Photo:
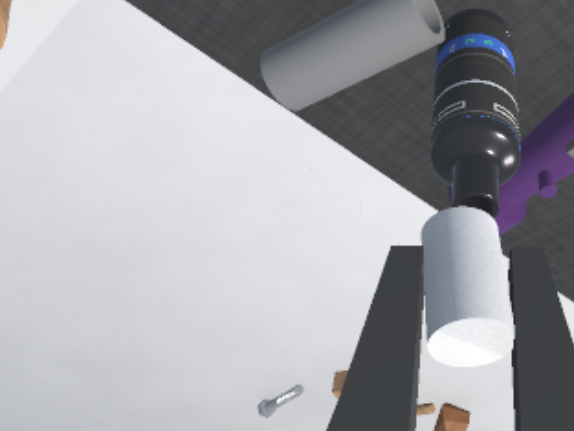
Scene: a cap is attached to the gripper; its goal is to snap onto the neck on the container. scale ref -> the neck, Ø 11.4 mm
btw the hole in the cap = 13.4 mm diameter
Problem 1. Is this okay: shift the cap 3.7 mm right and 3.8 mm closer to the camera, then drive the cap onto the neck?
Not yet. That move goes the wrong way. Tilt the cap's back end 5.7° left, pivoting on its leading end. Move the cap 3.7 mm right and 3.8 mm farther from the camera. Then slide it straight on.

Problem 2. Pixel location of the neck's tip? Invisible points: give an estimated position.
[475, 209]

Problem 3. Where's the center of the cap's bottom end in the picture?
[459, 232]

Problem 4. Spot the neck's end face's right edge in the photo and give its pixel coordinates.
[499, 209]

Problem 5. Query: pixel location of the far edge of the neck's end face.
[475, 225]

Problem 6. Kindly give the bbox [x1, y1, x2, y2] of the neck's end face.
[451, 192, 499, 225]

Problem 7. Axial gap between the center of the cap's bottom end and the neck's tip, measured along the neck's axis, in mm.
10.5 mm

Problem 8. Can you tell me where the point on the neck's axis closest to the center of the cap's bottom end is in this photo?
[475, 243]

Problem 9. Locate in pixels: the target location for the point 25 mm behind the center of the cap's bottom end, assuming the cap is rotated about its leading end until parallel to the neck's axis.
[457, 329]

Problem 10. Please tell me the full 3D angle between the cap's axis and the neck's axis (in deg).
6.0°
